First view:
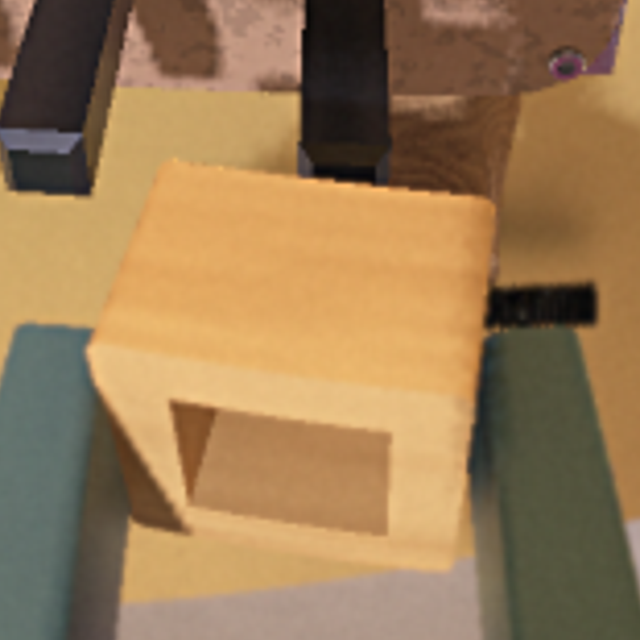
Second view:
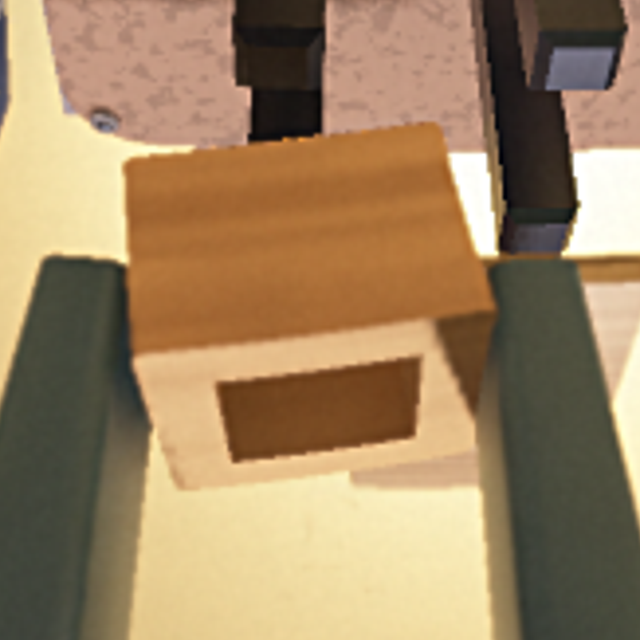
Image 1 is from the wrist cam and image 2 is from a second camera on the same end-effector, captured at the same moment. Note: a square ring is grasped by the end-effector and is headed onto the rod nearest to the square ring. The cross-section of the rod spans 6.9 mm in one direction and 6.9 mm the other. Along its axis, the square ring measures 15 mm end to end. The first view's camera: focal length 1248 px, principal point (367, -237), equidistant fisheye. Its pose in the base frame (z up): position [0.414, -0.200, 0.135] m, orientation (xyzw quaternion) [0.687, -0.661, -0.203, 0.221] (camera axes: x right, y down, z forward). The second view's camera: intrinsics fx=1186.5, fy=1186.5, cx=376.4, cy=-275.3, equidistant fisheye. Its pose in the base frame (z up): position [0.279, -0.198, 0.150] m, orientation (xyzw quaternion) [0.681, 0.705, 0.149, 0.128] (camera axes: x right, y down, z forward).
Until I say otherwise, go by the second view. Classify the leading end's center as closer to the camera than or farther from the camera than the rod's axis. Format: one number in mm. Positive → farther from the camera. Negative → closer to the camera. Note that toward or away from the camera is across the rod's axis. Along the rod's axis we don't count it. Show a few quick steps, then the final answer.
The second view: leading end at (289, 228), rod at (277, 68)
The first view: leading end at (326, 286), rod at (343, 186)
Let g be the gap along the axis, d the offset away from the second view's camera, and s the offset to the right in the second view
s ≈ 1.4 mm
In the second view it looks 11.4 mm out along the axis: 0.74 g + 0.68 d - 0.01 s = 11.4
In the first view it looks 6.7 mm out along the axis: 0.72 g - 0.69 d - 0.05 s = 6.7
Solving: g = 12.5 mm, d = 3.2 mm
=> 3.2
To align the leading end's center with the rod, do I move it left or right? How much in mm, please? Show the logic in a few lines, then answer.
Leading end at (289, 228), rod at (277, 68)
Gap along the axis ≈ 12.5 mm
Pushed straight on, it lands at (294, 97)
Its miss has a component of 18.6 px right
Scale that way ≈ 13.1 px/mm
Offset = 18.6 / 13.1 = 1.4 mm
=> 1.4 mm left
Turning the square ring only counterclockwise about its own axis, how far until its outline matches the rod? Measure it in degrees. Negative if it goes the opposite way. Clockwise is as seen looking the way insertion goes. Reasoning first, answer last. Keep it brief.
Across its leading end, its midline runs from (141, 244) to (434, 208)
Matched to the rod, that would run from (140, 241) to (434, 211)
So it's rolled about 2° counterclockwise
=> -2
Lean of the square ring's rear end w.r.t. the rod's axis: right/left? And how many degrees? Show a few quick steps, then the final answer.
Leading end at (289, 228)
10 mm back along its center line: (310, 349)
If it were straight, that would be at (284, 350)
The difference has a component of 25.8 px right
At about 15.5 px/mm, that's 25.8 / 15.5 = 1.7 mm
Its rear end leans asin(1.7 / 10) = 10° that way, so its leading end points left
=> 10° right
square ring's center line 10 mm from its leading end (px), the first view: (298, 407)
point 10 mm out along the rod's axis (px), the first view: (344, 289)
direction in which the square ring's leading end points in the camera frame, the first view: [0.15, -0.44, 0.89]
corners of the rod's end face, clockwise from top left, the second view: (245, 45), (309, 47), (308, 89), (247, 87)
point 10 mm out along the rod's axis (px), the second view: (271, 171)
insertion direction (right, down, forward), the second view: [-0.02, -0.51, 0.86]
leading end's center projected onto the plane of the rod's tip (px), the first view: (327, 154)
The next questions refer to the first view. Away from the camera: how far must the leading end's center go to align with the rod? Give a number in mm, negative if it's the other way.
3.4
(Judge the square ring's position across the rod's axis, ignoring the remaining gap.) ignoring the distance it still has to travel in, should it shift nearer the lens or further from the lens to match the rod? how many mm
further from the lens, 3.4 mm
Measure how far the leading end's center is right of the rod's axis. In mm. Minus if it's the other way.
-1.2
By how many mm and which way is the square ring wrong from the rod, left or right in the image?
1.2 mm left
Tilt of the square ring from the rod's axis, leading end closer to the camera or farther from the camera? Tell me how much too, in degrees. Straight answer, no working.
0°
